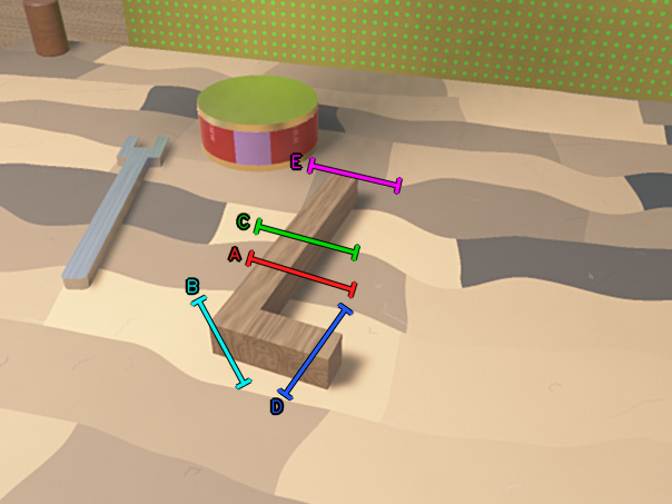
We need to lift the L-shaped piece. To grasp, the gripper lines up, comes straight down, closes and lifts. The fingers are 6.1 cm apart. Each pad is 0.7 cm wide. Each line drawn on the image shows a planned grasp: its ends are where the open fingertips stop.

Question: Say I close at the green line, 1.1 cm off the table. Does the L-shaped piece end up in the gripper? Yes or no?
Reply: Yes
